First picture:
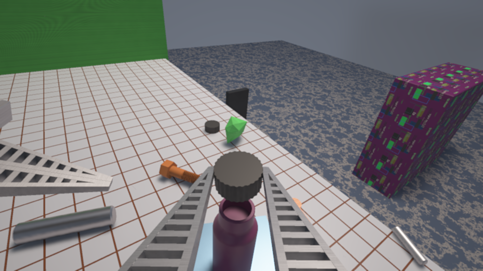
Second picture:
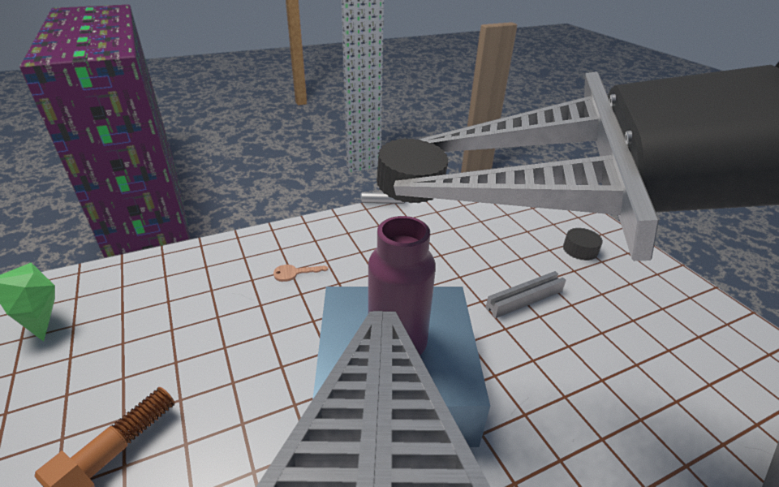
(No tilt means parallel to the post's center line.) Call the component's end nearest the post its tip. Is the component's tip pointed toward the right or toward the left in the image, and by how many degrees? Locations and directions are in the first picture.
Toward the right, 4°

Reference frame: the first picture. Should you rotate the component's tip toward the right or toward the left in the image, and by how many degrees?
Toward the left, 4°

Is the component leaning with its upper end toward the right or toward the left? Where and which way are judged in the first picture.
Its upper end is leaning toward the left.

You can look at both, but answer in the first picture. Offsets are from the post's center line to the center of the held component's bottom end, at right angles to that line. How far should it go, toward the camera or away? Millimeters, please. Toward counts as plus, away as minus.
-2 mm

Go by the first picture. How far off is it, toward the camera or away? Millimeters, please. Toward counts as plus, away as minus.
+2 mm

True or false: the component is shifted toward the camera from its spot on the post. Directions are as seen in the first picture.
True

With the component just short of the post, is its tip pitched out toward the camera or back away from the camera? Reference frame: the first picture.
Back away from the camera
